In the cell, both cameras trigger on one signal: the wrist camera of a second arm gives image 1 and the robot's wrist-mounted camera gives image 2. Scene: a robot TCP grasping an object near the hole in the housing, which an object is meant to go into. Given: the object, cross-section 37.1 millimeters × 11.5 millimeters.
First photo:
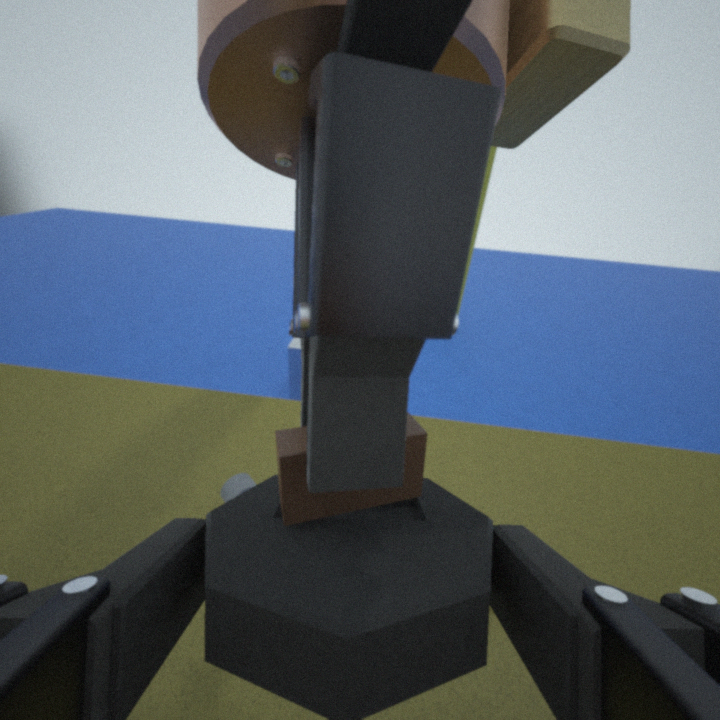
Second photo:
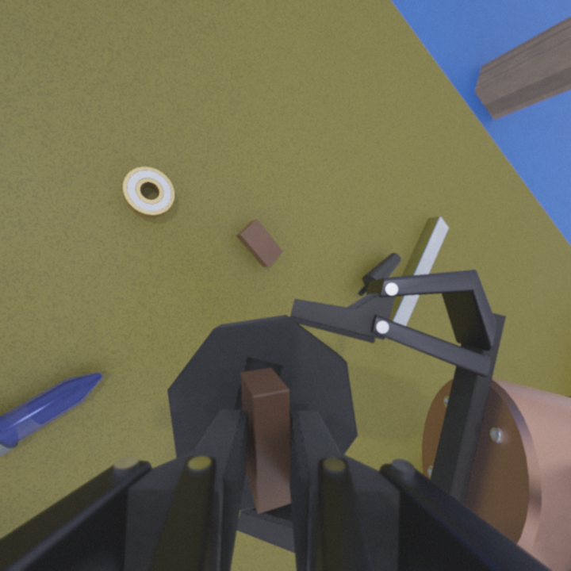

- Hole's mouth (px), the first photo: (350, 506)
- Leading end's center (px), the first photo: (350, 496)
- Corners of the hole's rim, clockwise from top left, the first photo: (284, 493), (417, 496), (426, 520), (272, 517)
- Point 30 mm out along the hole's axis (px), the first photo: (353, 400)
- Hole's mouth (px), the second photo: (252, 411)
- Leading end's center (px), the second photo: (258, 417)
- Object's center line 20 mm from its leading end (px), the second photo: (273, 450)
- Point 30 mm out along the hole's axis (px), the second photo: (244, 457)
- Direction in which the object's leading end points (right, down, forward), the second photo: [-0.33, -0.06, 0.94]
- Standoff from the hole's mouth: 4.0 mm
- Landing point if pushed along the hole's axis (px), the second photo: (258, 413)
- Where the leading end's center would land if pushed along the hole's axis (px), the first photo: (350, 510)
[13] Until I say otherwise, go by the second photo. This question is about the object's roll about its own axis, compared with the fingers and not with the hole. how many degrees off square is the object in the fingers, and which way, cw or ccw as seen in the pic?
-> 4° ccw
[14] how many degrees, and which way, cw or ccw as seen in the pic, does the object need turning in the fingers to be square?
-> 4° cw
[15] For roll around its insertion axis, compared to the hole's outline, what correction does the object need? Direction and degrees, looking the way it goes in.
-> Clockwise 17°
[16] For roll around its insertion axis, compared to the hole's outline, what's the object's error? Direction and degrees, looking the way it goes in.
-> Counterclockwise 17°
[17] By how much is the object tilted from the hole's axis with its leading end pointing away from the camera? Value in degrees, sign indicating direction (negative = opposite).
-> -2
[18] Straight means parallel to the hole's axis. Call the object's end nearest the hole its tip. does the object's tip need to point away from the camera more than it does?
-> yes
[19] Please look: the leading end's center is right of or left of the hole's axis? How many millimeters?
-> Right, 2.5 mm
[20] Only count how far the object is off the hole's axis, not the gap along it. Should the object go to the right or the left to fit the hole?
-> It should go to the left.
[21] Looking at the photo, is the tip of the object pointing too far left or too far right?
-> It's pointing too far left.
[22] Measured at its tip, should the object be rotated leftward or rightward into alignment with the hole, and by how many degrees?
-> Rightward, 17°
